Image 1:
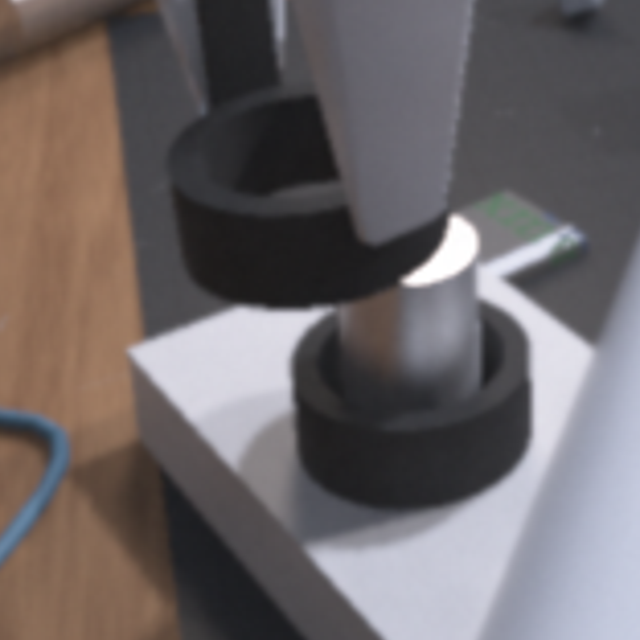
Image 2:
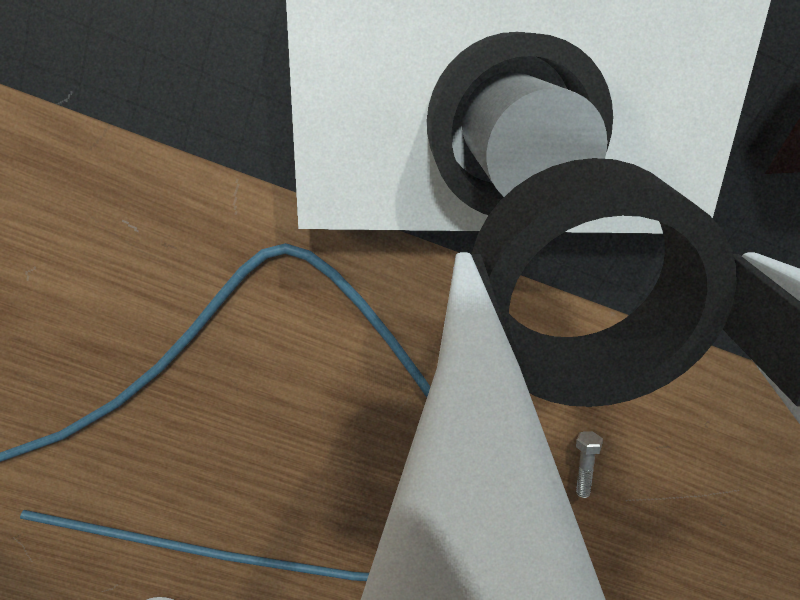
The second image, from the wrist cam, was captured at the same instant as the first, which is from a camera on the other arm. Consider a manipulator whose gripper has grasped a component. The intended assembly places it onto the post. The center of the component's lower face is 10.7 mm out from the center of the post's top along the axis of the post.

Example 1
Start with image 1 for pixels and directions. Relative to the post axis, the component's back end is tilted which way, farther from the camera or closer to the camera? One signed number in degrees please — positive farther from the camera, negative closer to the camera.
0
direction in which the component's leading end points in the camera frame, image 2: [0.00, -0.47, 0.88]
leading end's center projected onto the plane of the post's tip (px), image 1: (322, 299)
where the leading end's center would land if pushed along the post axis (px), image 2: (561, 244)
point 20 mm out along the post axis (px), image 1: (400, 131)
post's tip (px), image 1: (406, 245)
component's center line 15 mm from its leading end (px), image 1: (305, 145)
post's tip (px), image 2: (546, 151)
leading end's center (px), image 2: (578, 265)
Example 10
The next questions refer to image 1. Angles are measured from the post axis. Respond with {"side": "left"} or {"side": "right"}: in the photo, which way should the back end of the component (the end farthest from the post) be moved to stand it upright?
{"side": "right"}
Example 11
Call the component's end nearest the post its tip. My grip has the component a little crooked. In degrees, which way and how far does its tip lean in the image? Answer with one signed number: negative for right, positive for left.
-3°
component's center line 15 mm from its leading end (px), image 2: (605, 306)
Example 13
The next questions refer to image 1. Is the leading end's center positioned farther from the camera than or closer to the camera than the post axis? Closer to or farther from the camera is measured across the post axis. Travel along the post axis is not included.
closer
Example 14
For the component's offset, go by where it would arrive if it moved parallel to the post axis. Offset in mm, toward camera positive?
13 mm
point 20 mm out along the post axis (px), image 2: (581, 179)
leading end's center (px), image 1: (317, 236)
